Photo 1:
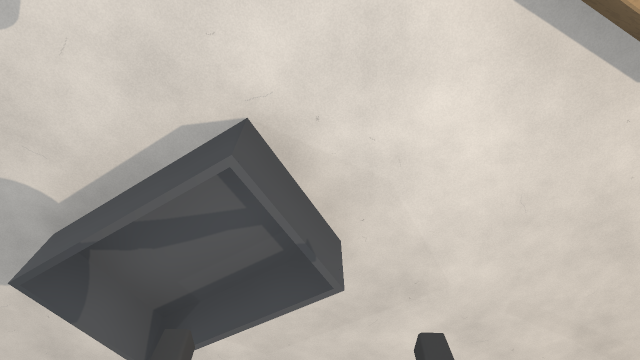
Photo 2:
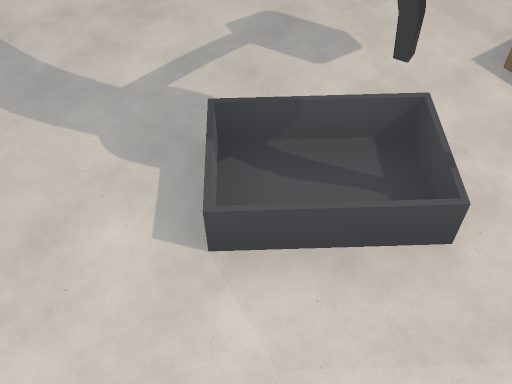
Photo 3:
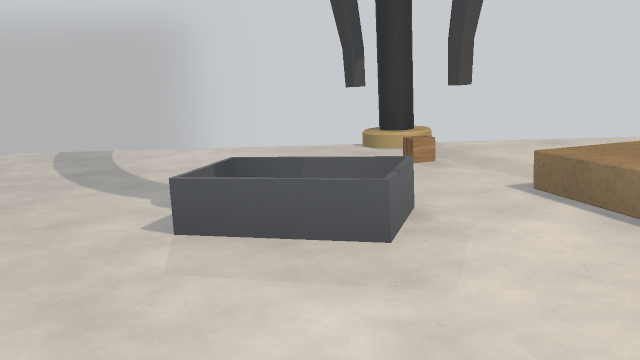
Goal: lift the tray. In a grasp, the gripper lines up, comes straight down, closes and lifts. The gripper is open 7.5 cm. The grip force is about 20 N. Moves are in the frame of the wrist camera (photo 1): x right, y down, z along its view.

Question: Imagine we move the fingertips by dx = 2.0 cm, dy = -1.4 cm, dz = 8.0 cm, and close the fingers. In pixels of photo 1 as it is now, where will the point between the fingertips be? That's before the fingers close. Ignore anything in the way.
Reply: (346, 251)

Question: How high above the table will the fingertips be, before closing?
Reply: 1.3 cm

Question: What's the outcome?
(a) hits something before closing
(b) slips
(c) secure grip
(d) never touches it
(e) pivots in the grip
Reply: c
